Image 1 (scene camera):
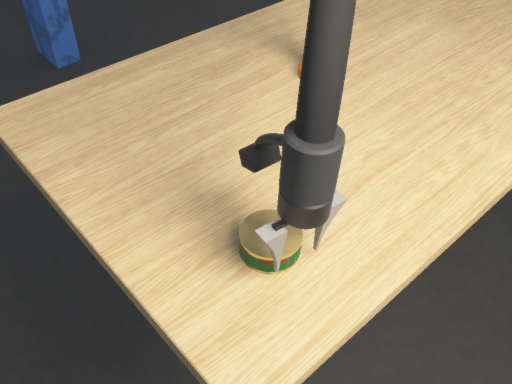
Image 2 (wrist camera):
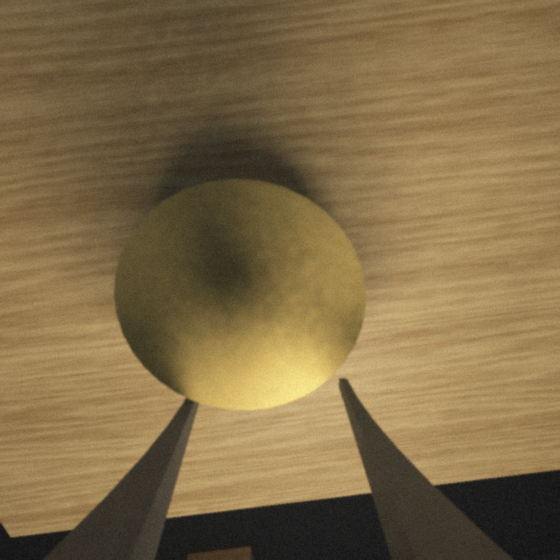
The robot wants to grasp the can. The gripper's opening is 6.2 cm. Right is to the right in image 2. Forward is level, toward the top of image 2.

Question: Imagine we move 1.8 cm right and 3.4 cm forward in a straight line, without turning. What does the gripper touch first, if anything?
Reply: The can
